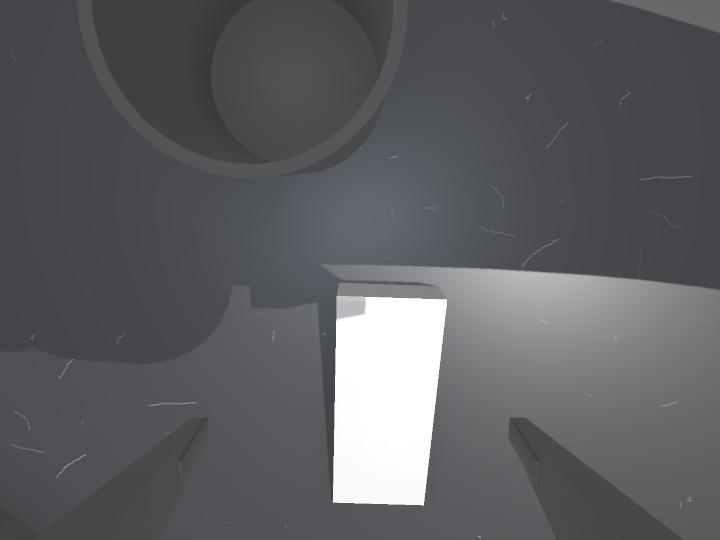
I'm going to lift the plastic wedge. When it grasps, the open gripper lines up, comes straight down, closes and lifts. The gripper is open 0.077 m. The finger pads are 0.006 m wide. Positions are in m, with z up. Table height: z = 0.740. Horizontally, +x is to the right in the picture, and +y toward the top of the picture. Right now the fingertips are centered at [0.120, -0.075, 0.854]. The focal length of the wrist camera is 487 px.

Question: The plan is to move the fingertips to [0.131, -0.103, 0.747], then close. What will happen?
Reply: It's held firmly, and lifts cleanly.

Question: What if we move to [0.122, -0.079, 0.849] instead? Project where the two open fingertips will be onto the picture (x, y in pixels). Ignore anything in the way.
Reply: [221, 430] and [509, 430]

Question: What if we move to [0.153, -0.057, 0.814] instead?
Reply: [342, 314] and [575, 315]

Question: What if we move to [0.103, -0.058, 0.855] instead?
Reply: [131, 365] and [441, 365]

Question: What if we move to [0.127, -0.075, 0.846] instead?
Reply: [240, 412] and [522, 412]
